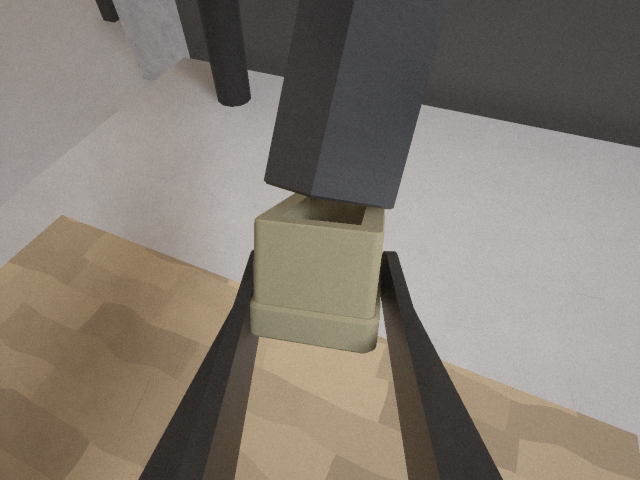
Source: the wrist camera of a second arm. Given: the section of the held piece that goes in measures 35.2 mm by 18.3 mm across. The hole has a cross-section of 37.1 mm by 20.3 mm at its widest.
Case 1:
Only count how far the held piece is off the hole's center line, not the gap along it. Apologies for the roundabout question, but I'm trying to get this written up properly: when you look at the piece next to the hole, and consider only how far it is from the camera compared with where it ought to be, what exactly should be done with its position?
Move it farther from the camera
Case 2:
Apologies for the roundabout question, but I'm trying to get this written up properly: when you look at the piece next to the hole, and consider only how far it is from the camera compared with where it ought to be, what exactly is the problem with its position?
It's too close to the camera
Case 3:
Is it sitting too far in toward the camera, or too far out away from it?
Too far in toward the camera
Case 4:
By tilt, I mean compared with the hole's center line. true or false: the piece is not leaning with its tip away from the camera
true
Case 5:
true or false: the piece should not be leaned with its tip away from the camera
false
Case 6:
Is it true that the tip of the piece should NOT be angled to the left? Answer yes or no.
yes
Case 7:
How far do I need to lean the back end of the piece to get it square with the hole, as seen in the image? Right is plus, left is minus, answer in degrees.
-9°
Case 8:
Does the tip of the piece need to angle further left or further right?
Further right
